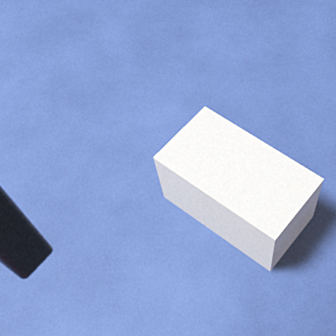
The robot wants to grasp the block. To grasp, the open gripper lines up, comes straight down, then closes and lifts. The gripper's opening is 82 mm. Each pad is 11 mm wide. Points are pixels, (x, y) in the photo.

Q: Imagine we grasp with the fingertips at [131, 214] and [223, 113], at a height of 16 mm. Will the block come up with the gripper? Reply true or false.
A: true
